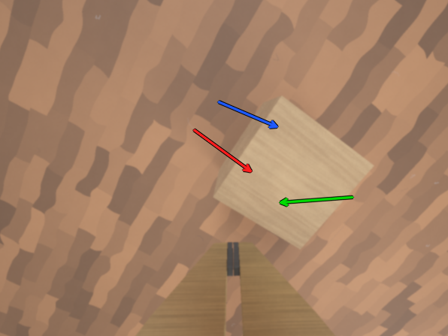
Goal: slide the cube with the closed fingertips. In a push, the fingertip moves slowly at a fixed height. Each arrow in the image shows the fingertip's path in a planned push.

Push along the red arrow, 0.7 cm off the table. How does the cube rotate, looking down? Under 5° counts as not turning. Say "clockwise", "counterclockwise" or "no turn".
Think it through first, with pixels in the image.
The push goes from (194, 130) to (250, 171).
In the image, it goes mostly right.
The center of mass is at (279, 168). Projected to the push's height, it's at (273, 161).
The push's line passes below the center of mass.
Pushing right, below the center of mass, turns it counterclockwise.
Answer: counterclockwise
